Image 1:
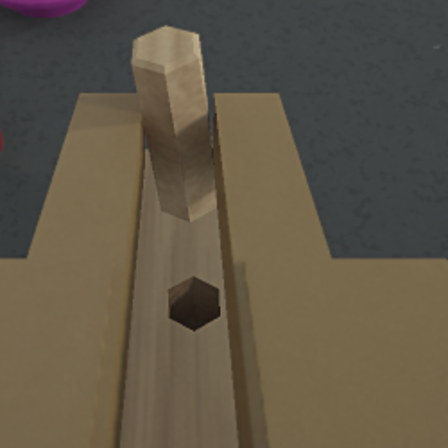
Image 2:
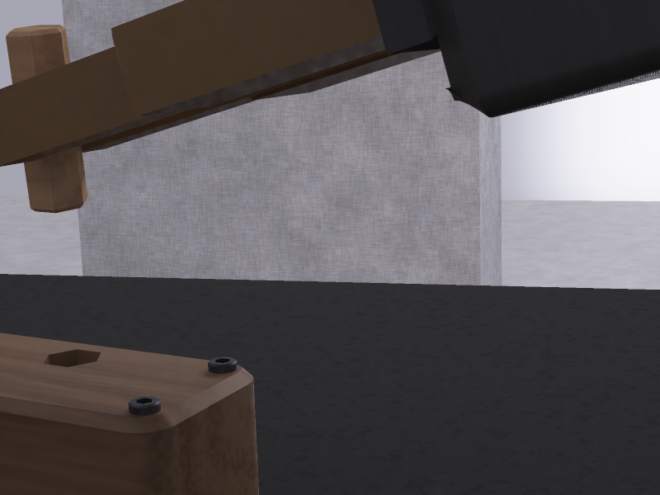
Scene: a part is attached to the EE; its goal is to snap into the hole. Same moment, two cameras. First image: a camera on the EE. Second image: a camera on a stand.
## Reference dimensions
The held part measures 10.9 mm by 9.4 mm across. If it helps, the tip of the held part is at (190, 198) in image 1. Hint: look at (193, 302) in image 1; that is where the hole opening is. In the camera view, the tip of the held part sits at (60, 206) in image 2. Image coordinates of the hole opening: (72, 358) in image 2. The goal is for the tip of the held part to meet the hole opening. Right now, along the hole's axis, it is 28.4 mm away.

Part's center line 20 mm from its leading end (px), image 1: (175, 108)
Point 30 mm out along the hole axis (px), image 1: (190, 191)
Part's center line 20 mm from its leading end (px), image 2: (44, 96)
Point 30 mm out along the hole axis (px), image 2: (59, 197)
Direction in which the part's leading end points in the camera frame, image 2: [0.07, 0.95, 0.29]
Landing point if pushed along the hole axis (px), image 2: (72, 357)
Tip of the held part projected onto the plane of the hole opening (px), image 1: (193, 302)
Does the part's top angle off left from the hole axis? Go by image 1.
Yes
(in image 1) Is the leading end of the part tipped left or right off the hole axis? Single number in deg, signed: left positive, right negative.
-5
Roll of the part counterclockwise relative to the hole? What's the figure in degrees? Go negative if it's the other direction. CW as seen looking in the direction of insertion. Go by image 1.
0
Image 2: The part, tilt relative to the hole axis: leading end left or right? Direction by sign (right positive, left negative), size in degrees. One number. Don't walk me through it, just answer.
3
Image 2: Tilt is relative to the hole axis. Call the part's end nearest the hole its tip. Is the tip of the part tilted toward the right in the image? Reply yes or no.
yes
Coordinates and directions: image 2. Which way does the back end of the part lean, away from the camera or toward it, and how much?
Toward the camera, 4 degrees.
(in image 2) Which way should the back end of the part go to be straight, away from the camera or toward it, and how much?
Away from the camera, 4 degrees.
